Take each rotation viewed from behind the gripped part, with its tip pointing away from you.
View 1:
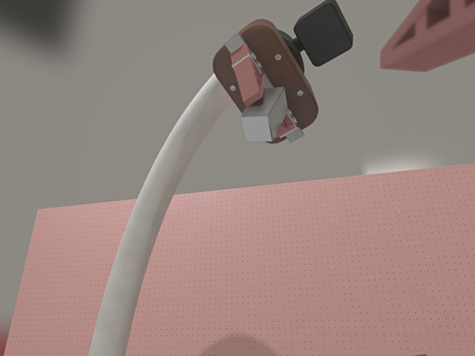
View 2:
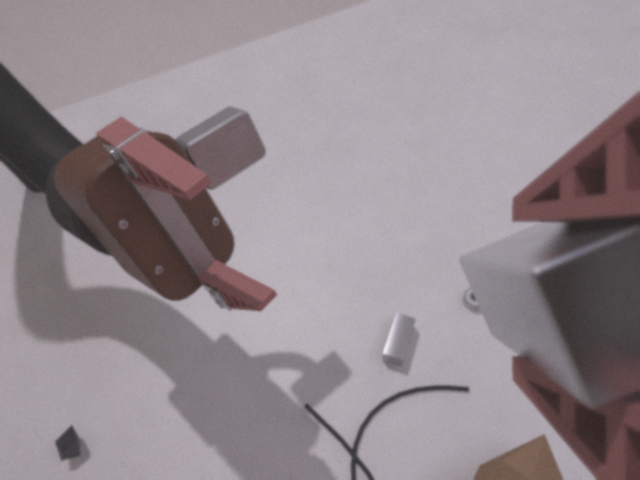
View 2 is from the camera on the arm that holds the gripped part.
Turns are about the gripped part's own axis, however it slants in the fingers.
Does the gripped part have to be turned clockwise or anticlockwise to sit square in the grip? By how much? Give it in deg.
23° clockwise
